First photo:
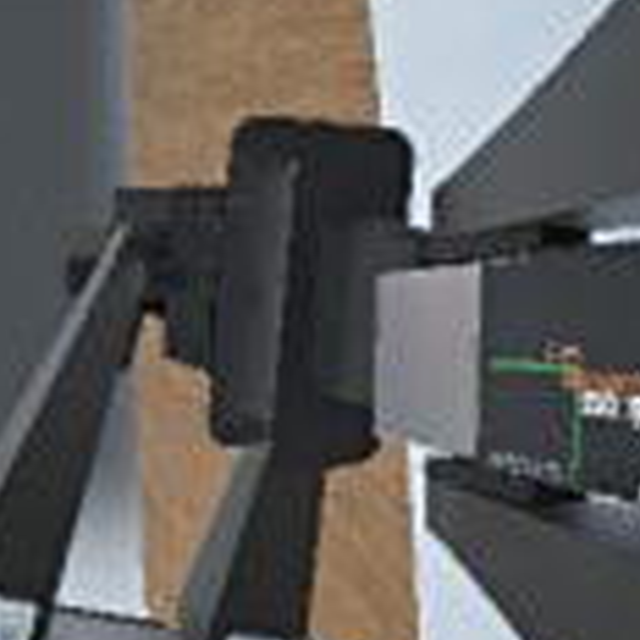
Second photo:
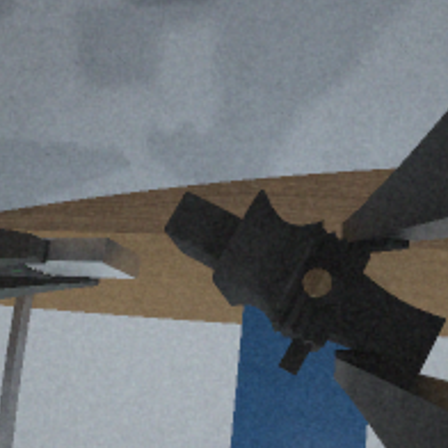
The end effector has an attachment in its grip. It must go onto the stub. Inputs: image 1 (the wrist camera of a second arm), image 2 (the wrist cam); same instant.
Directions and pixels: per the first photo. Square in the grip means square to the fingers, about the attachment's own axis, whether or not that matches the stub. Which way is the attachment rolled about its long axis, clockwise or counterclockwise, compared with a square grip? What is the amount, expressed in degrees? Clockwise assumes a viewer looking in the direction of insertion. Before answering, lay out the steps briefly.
Across its leading end, its midline runs from (428, 414) to (448, 237)
Square in the fingers, that would run from (417, 414) to (459, 238)
So it's rolled about 11° clockwise
Answer: 11 deg clockwise
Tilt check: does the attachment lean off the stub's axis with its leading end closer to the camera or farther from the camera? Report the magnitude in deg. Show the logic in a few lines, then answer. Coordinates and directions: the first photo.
Leading end at (438, 326)
50 mm back along its center line: (227, 269)
If it were straight, that would be at (327, 326)
The difference has a component of 110.2 px closer to the camera
At about 5.47 px/mm, that's 110.2 / 5.47 = 20.1 mm
Its back end leans asin(20.1 / 50) = 24° that way, so its leading end points farther from the camera
Answer: 24 deg farther
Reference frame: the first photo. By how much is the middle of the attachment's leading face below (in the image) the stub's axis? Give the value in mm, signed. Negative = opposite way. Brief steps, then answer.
Leading end at (438, 326), stub at (402, 355)
Gap along the axis ≈ 15.6 mm
Pushed straight on, it lands at (486, 327)
Its miss has a component of 30.9 px up in the image
Scale that way ≈ 7.75 px/mm
Offset = 30.9 / 7.75 = 4.0 mm
Answer: -4.0
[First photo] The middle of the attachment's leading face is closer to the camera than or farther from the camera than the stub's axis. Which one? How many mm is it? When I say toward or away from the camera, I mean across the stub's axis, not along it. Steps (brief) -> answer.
The first photo: leading end at (438, 326), stub at (402, 355)
The second photo: leading end at (184, 223), stub at (123, 259)
Let g be the gap along the axis, d the offset away from the first photo's camera, and s the offset downward in the first photo
s ≈ -4.0 mm
In the first photo it looks -5.0 mm out along the axis: 0.37 g - 0.93 d - 0.03 s = -5.0
In the second photo it looks 16.8 mm out along the axis: 0.87 g + 0.11 d - 0.49 s = 16.8
Solving: g = 15.6 mm, d = 11.7 mm
Answer: 11.7 mm farther
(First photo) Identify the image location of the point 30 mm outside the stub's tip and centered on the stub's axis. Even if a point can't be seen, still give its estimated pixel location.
(327, 351)
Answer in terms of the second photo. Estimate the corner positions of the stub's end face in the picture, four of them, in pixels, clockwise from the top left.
(106, 237), (141, 256), (138, 279), (102, 262)
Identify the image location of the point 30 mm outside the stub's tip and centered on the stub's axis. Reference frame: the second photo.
(223, 262)
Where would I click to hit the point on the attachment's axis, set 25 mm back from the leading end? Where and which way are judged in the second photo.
(261, 264)
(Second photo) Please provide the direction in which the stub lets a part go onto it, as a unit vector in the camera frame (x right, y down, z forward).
[-0.95, -0.05, 0.32]
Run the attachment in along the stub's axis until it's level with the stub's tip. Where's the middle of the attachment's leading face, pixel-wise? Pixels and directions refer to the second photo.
(135, 223)
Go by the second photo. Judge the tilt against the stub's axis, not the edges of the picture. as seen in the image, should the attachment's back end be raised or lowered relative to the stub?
it should be raised.
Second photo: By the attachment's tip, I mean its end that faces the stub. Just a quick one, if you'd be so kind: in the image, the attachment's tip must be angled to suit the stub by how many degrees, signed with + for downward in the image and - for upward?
+26°
